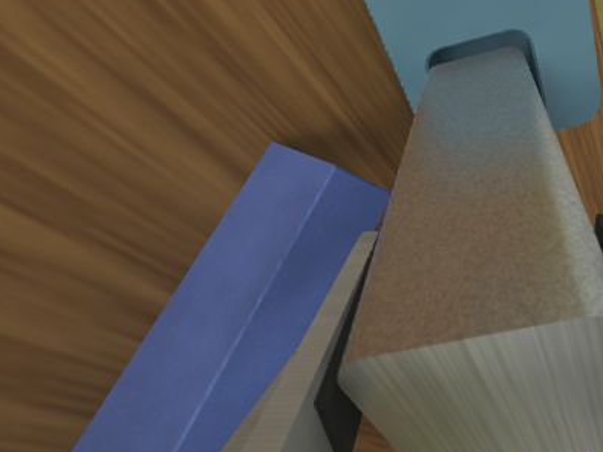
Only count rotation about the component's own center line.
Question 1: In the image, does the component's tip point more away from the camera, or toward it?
Away

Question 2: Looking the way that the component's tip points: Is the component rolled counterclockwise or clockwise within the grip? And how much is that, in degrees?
Counterclockwise, 13 degrees

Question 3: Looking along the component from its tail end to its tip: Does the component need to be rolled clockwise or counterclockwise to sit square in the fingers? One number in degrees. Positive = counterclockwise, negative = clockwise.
-13

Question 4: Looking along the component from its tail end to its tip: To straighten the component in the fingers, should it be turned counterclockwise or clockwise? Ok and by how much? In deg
Clockwise, 13 degrees
